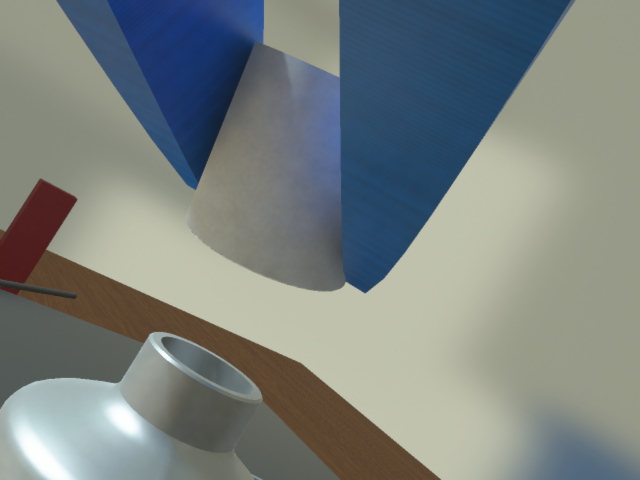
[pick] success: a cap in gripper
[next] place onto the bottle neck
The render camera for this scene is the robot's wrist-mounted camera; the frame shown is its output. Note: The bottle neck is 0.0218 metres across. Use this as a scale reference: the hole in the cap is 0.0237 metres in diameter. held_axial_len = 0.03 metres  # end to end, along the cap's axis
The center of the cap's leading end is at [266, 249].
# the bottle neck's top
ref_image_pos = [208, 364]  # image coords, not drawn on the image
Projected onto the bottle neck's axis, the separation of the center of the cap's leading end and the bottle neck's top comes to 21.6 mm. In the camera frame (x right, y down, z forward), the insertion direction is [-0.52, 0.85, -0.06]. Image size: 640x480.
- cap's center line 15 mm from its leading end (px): [302, 167]
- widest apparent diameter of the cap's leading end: 172 px
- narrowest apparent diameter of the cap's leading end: 47 px
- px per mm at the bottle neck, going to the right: 6.0
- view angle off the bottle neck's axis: 78°
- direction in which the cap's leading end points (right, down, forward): [-0.41, 0.89, 0.22]
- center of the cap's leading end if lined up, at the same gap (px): [275, 254]
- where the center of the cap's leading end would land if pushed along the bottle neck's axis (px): [198, 361]
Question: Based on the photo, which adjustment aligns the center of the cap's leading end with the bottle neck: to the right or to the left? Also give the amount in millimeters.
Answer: 2 mm right
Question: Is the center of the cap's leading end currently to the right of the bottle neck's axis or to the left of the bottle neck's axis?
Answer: left
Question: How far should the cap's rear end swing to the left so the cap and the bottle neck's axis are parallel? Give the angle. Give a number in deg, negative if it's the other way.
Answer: -7
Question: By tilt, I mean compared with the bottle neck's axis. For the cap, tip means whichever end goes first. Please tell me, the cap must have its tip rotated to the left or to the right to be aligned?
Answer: To the left.
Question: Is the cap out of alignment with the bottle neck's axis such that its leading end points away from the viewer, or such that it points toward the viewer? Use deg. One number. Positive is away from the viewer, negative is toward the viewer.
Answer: 16
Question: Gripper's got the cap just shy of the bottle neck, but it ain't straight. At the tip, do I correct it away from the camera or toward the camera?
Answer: Toward
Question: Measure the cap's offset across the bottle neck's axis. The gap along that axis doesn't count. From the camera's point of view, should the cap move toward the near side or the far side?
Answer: Toward the far side.
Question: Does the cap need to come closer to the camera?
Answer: No.
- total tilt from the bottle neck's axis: 17°
